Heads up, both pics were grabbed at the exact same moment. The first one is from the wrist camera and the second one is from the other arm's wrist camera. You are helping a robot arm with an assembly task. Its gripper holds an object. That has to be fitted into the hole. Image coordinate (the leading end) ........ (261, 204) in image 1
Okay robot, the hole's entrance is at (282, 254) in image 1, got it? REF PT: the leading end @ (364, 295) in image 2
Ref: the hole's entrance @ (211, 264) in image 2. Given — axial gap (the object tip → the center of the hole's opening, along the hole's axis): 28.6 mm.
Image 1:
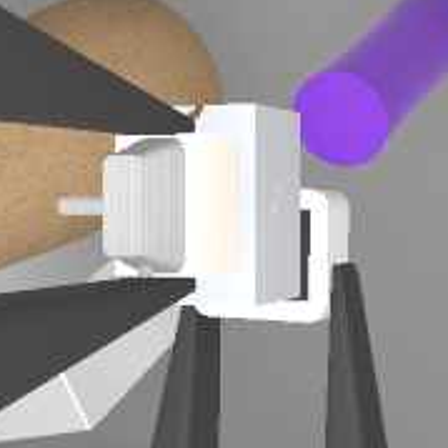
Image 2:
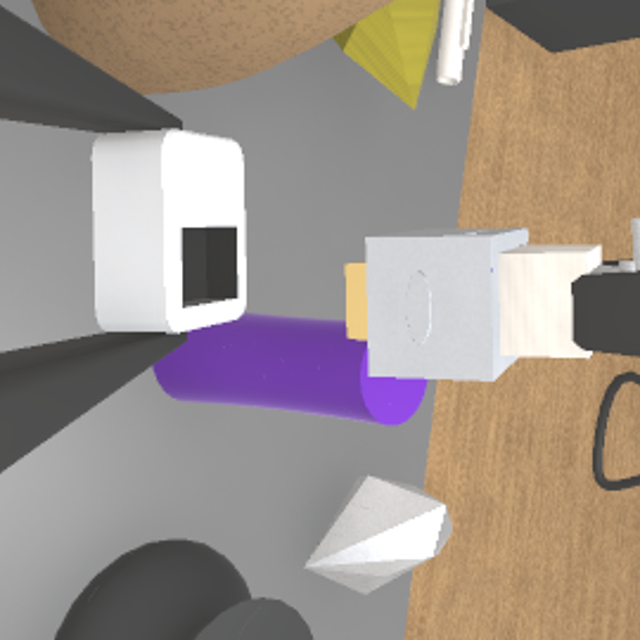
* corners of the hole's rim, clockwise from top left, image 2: (181, 227), (236, 226), (238, 298), (183, 308)
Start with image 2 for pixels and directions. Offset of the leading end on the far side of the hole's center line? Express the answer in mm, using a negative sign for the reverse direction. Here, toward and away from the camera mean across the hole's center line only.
13.6
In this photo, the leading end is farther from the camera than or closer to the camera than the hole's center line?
farther
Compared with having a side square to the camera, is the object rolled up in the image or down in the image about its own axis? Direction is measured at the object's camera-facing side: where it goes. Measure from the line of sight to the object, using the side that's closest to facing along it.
down
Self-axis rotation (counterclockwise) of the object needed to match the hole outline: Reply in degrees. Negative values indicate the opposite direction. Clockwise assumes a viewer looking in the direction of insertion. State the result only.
-1
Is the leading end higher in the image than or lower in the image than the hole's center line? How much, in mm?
lower, 6.5 mm
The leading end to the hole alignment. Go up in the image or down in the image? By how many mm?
up, 6.5 mm
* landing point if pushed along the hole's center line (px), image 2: (239, 295)
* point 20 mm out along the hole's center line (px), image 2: (301, 263)
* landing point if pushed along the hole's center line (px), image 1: (309, 205)
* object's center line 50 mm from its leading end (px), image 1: (149, 205)
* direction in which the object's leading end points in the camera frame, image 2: [-0.94, 0.02, 0.33]
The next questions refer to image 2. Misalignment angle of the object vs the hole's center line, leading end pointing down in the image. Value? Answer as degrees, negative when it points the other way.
-1
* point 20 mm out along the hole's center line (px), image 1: (248, 257)
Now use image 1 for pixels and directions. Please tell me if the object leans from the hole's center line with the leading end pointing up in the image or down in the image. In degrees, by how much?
up, 1°
